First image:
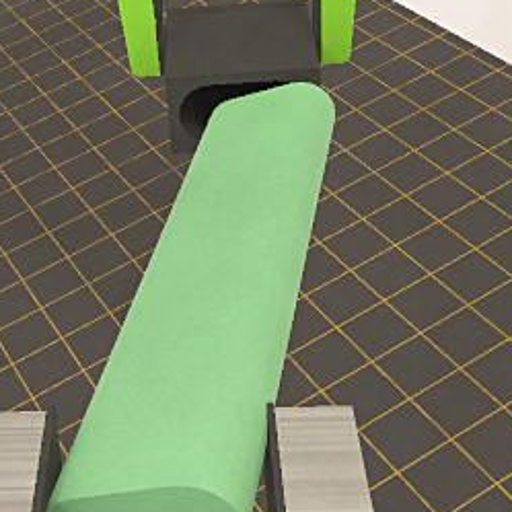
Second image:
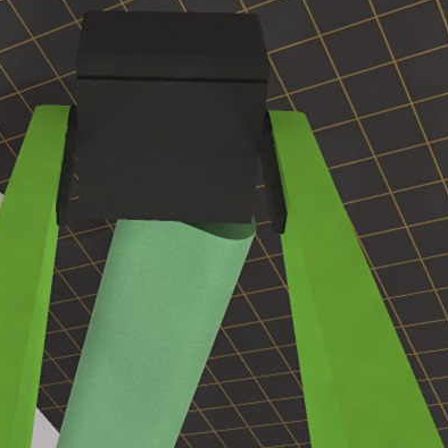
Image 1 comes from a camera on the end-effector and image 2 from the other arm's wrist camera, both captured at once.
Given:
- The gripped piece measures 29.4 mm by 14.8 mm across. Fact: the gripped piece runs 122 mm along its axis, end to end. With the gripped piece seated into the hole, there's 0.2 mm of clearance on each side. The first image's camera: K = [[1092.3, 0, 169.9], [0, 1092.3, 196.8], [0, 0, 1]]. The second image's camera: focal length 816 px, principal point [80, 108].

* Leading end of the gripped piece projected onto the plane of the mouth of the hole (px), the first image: [270, 111]

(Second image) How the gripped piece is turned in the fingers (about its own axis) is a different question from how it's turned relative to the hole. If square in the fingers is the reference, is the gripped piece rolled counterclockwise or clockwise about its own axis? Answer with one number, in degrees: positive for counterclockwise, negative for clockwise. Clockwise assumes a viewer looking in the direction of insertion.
+20
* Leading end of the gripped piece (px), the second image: [191, 205]
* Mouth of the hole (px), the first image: [244, 112]

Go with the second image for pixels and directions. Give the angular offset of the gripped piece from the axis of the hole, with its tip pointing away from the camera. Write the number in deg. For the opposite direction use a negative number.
+4

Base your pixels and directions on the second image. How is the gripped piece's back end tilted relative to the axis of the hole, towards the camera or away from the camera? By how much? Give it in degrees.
Towards, 4°
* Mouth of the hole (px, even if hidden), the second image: [164, 190]

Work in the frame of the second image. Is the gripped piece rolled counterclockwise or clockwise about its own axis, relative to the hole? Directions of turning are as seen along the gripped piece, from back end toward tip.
Counterclockwise

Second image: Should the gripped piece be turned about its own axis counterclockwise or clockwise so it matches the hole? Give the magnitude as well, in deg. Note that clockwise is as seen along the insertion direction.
Clockwise, 18°
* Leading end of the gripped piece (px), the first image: [271, 120]
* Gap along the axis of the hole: 4 mm

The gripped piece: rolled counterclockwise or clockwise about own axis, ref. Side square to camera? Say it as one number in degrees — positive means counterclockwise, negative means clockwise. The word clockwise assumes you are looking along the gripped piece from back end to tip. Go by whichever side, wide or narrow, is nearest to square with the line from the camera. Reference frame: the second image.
+5

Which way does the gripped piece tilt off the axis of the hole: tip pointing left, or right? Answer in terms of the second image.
Right

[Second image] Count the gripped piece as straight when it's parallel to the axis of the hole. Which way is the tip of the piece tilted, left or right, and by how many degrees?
Right, 12 degrees
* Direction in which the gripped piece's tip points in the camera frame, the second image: [0.19, -0.85, -0.49]
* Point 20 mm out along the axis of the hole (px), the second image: [161, 259]
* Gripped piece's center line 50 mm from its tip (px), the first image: [233, 240]
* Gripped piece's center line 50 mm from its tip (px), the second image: [139, 365]
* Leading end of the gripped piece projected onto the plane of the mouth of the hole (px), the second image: [192, 190]

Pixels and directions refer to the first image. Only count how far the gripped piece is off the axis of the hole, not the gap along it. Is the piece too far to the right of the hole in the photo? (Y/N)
Y

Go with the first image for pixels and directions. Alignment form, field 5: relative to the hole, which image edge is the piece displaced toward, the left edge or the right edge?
Right edge
